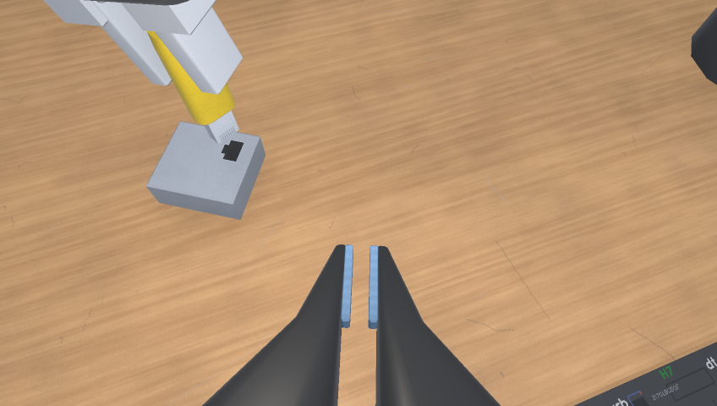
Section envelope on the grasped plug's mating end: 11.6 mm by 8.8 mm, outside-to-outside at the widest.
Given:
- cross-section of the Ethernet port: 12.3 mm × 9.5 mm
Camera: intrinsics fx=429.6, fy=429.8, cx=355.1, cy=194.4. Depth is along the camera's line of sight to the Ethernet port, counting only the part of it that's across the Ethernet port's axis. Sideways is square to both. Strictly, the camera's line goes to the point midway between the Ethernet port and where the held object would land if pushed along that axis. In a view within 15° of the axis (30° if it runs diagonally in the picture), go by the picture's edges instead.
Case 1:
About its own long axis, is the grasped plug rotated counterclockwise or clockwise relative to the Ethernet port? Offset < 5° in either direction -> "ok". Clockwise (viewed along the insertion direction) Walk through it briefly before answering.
Across its bottom, its midline runs from [214, 140] to [235, 126]
Matched to the Ethernet port, that would run from [220, 143] to [229, 123]
So it's rolled about 33° clockwise
So: clockwise
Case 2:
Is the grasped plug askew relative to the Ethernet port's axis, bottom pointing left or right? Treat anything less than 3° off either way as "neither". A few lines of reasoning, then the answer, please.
Bottom at [224, 133]
20 mm back along its center line: [209, 101]
If it were straight, that would be at [212, 103]
The difference has a component of 1.9 px left
At about 2.5 px/mm, that's 1.9 / 2.5 = 0.8 mm
Its rear end leans asin(0.8 / 20) = 2° that way, so its bottom points right
So: neither
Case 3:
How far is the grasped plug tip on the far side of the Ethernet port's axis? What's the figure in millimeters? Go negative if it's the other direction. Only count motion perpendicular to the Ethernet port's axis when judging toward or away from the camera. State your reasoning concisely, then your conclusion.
Bottom at [224, 133], Ethernet port at [233, 150]
Gap along the axis ≈ 29.7 mm
Pushed straight in, it lands at [239, 168]
Its miss has a component of 18.9 px toward the camera
Scale that way ≈ 1.59 px/mm
Offset = 18.9 / 1.59 = 11.9 mm
So: -11.9
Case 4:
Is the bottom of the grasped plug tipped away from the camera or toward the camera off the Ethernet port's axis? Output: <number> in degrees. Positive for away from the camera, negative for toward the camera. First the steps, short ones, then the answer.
If it were straight, the grasped plug would be seen about 40° from end-on
It's seen about 45° from end-on
Its rear end leans 45 - 40 = 5° away from the camera, so its bottom points toward the camera
So: -5
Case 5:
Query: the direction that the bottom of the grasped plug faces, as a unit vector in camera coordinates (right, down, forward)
[0.06, 0.54, 0.84]
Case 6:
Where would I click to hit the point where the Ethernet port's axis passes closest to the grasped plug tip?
[218, 114]
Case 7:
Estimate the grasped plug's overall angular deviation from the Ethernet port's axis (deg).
6
